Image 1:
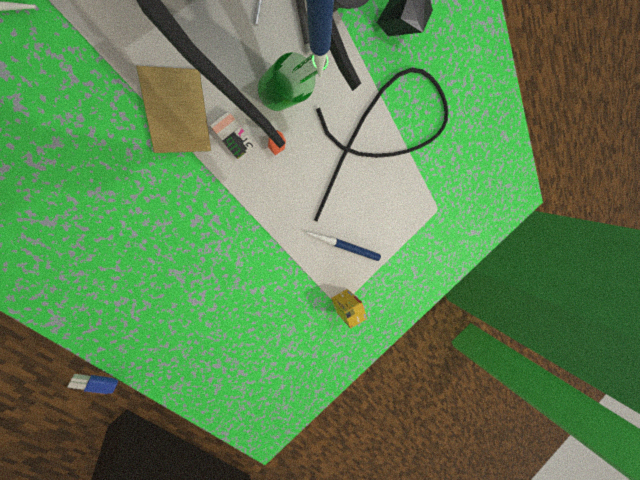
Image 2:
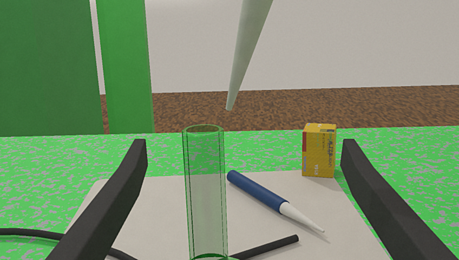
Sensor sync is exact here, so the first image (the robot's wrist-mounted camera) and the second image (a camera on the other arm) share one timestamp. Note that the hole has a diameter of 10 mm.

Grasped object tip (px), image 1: (319, 75)
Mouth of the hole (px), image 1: (320, 60)
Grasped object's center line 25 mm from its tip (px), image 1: (319, 60)
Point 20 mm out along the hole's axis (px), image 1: (332, 51)
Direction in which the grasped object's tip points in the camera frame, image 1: [0.00, -0.19, 0.98]
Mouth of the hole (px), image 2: (202, 129)
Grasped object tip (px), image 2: (228, 109)
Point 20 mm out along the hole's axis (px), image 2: (199, 63)
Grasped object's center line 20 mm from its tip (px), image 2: (243, 52)
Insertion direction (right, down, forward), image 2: [0.03, 0.96, 0.28]
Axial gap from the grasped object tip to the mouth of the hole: 4 mm
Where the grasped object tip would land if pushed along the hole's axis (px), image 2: (229, 122)
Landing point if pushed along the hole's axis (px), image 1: (317, 77)
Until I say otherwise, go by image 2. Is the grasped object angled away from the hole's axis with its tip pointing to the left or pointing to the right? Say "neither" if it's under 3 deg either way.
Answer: Left
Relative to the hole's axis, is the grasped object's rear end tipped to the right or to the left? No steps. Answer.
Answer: Right
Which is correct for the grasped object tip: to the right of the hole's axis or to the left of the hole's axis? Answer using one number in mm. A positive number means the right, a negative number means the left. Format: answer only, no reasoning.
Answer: 8
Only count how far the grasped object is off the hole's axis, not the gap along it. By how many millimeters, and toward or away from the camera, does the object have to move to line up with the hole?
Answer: 7 mm toward the camera.
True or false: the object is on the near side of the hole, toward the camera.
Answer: False
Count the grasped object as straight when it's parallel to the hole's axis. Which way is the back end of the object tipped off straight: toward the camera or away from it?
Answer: The back end is tipped toward the camera.
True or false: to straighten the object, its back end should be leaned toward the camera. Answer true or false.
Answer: false
